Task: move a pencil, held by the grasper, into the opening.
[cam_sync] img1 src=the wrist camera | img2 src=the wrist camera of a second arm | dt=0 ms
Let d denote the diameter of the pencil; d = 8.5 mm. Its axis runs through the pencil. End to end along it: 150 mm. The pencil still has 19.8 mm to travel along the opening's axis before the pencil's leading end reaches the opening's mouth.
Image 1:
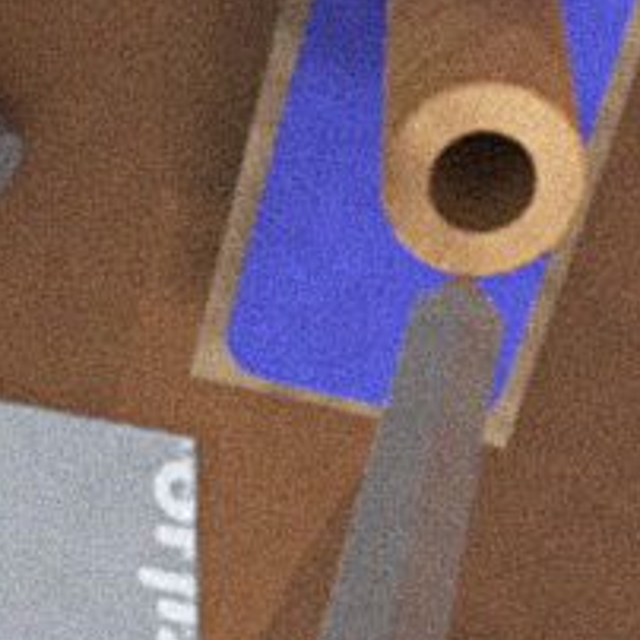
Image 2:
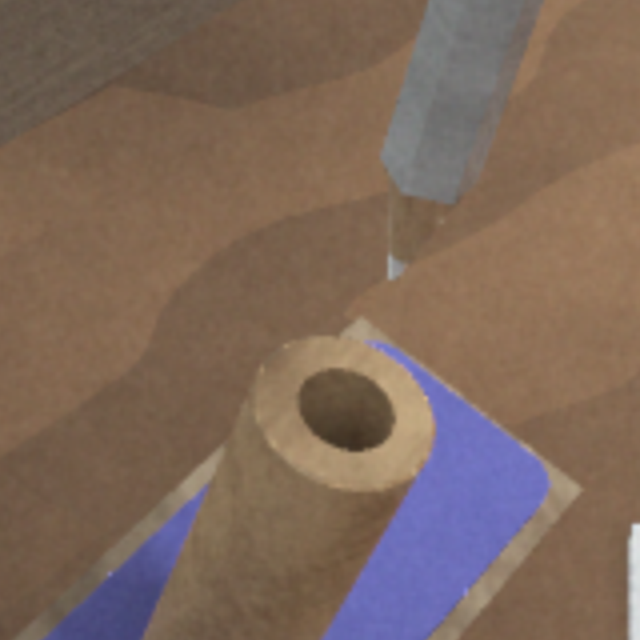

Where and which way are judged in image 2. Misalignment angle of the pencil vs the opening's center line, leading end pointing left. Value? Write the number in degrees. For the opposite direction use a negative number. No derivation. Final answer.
-6
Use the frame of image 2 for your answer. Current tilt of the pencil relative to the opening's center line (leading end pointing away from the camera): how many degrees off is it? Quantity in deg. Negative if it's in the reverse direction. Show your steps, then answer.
Leading end at (392, 277)
20 mm back along its center line: (450, 107)
If it were straight, that would be at (468, 123)
The difference has a component of 7.2 px away from the camera
At about 8.11 px/mm, that's 7.2 / 8.11 = 0.9 mm
Its tail end leans asin(0.9 / 20) = 3° that way, so its leading end points toward the camera
Final answer: -3
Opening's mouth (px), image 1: (482, 182)
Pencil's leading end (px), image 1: (466, 272)
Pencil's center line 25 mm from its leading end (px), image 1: (439, 388)
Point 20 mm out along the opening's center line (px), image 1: (487, 268)
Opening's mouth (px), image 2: (346, 409)
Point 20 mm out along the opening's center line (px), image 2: (411, 281)
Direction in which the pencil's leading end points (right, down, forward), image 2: [-0.30, 0.60, 0.74]
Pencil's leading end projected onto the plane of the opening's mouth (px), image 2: (329, 404)
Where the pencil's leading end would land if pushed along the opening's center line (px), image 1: (463, 187)
